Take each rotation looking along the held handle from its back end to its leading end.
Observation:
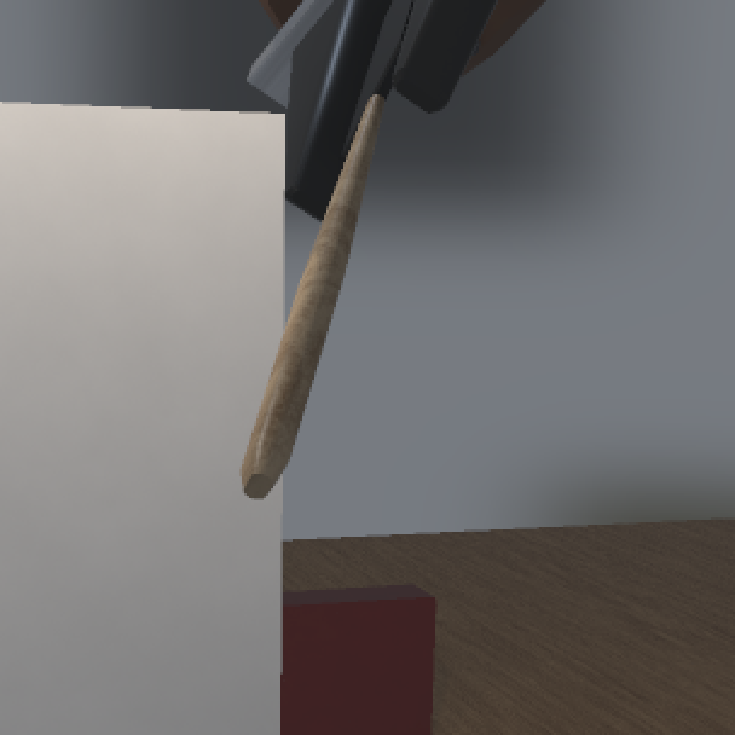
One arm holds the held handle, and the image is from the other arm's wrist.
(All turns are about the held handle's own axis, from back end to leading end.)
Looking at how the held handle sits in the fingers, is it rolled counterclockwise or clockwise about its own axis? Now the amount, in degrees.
Clockwise, 13 degrees
